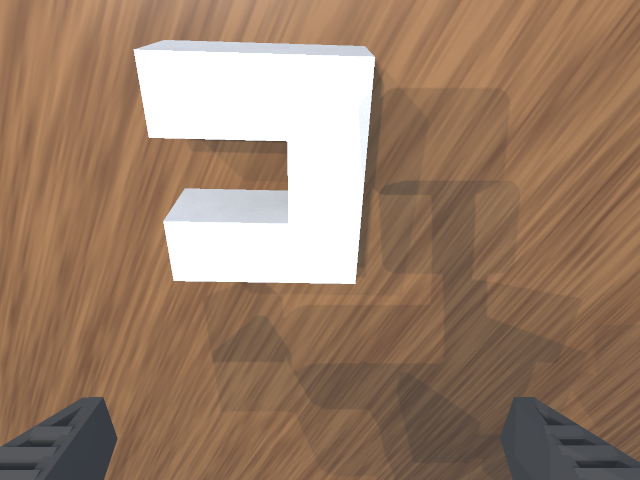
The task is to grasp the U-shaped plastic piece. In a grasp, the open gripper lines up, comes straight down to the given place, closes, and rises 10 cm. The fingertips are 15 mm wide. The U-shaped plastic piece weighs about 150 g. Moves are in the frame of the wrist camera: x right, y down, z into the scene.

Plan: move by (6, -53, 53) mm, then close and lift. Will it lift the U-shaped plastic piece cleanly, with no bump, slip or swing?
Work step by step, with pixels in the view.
Open fingertips: (200, 206) and (458, 208)
Their height above the table: 41 mm
Way in: clear.
Between the pads: nothing. They close 9 mm short of it.
Answer: No.

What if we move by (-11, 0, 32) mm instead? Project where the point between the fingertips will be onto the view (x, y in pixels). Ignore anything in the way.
(275, 374)

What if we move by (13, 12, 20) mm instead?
(359, 430)

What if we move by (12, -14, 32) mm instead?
(350, 328)

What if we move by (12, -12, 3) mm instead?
(360, 361)
